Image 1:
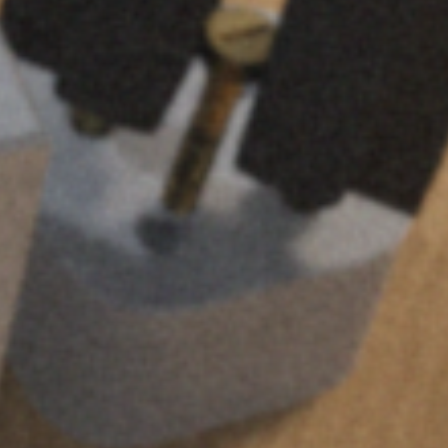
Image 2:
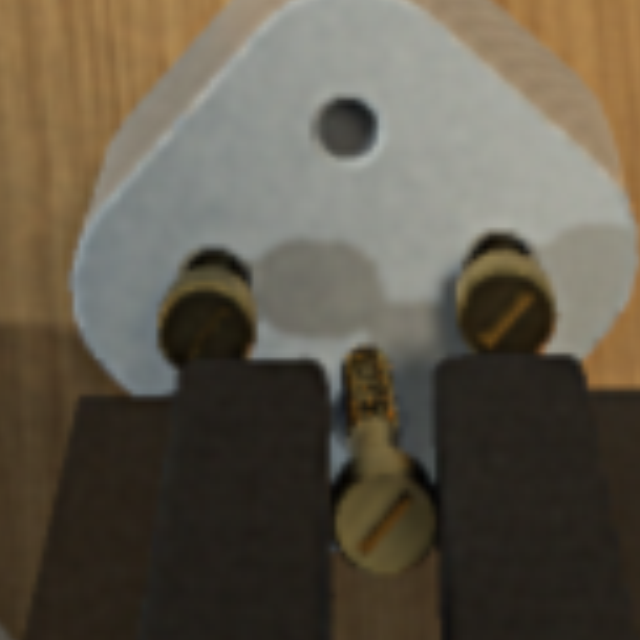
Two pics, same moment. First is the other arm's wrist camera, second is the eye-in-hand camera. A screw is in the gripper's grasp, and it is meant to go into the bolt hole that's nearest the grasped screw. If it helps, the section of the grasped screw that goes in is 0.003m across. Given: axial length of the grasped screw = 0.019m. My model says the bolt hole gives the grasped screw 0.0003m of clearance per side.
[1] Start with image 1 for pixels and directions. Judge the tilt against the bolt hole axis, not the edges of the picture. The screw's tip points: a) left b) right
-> a
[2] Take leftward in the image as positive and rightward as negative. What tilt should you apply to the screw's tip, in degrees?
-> -4°
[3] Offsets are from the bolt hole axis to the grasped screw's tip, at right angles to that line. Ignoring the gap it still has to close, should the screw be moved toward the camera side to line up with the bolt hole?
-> Yes
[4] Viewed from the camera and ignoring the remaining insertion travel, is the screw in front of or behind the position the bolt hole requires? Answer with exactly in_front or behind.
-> behind
